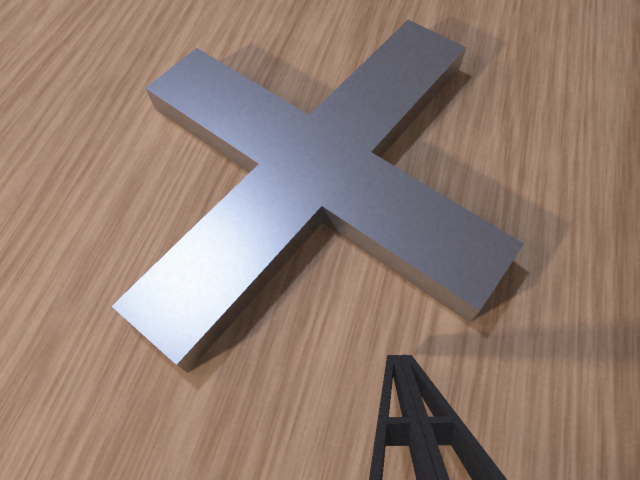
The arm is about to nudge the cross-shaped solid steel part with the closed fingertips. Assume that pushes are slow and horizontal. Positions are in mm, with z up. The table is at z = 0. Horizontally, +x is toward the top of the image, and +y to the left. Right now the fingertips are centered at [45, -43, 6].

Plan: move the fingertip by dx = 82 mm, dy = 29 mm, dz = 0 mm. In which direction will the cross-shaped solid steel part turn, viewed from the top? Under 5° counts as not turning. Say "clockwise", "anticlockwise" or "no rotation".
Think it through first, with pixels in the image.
The push goes from [399, 361] to [305, 143].
In the image, it goes mostly up.
The center of mass is at [315, 167].
The push's line passes through the center of mass.
Pushing up, through the center of mass, slides it with almost no turn.
Answer: no rotation

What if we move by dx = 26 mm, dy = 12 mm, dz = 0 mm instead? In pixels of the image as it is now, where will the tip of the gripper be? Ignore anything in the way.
[356, 280]
